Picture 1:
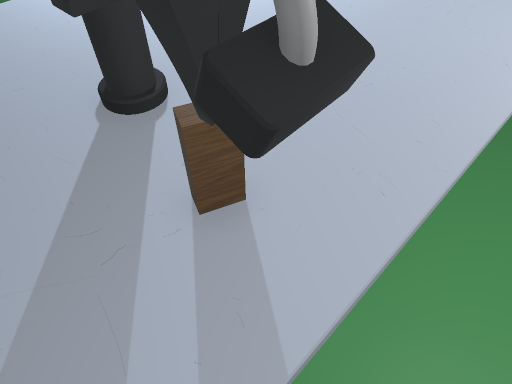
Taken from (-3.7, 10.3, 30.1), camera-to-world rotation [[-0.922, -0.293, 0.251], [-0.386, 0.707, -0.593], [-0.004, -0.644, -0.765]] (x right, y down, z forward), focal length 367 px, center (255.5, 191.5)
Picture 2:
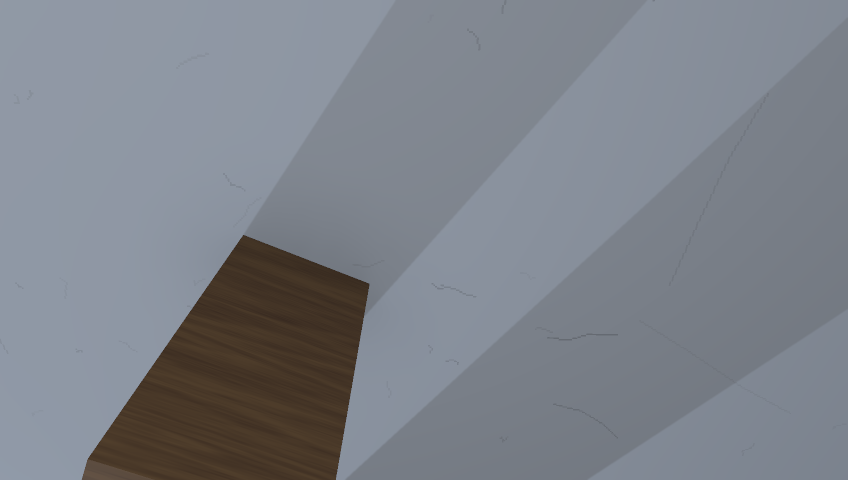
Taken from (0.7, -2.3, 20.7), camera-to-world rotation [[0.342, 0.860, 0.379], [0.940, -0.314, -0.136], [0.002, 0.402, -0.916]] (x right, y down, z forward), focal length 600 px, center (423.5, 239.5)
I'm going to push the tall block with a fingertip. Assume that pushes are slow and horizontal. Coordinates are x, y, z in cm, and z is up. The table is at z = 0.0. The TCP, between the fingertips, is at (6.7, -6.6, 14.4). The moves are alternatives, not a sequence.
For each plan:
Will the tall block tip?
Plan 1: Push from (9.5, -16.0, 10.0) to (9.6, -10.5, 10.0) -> Yes.
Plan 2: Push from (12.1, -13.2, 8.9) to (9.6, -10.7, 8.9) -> Yes.
